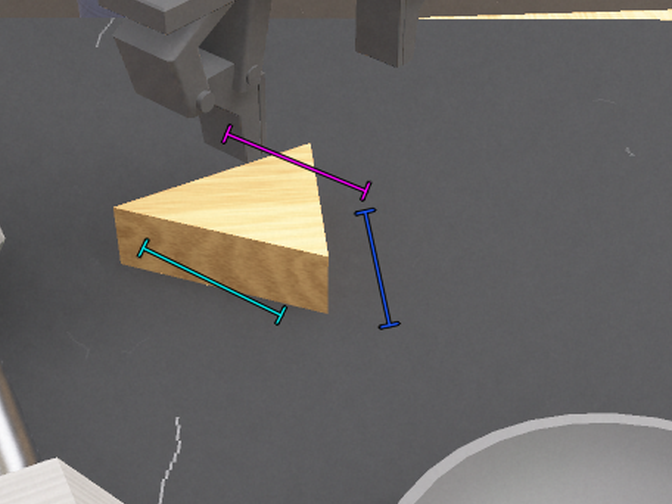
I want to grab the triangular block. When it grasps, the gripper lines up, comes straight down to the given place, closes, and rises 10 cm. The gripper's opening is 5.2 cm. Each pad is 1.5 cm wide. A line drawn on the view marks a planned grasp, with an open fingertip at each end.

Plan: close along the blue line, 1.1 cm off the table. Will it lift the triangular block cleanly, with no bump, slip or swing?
No
